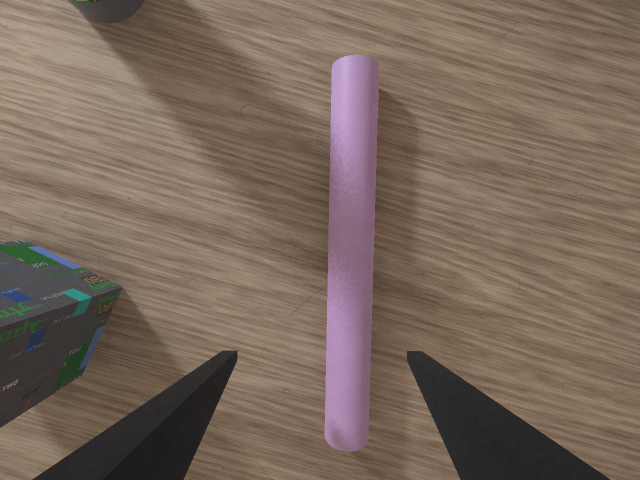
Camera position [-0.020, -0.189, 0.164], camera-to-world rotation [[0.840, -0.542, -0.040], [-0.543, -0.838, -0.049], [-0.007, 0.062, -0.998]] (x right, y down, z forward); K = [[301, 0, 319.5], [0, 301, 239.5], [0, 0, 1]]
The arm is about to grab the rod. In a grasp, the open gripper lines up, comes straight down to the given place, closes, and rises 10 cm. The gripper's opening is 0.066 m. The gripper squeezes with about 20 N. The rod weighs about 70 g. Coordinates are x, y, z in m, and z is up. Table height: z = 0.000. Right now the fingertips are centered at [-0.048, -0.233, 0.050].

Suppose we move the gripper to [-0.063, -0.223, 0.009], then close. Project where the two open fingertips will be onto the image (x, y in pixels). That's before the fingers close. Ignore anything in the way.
[225, 319] and [351, 319]

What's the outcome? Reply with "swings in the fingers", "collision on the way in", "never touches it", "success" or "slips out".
collision on the way in

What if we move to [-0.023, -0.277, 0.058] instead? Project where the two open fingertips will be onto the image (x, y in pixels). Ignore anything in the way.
[355, 425] and [536, 426]

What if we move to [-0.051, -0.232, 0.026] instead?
[246, 332] and [387, 332]
